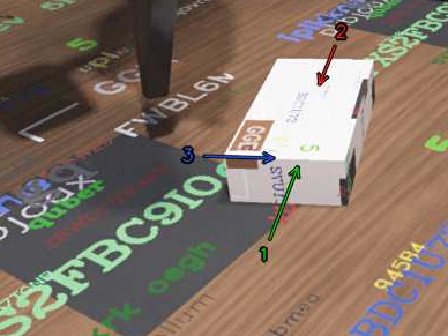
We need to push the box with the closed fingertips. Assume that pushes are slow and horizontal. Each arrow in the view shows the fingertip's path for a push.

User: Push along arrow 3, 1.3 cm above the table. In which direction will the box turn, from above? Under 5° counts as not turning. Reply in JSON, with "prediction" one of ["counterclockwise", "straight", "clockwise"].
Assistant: {"prediction": "counterclockwise"}
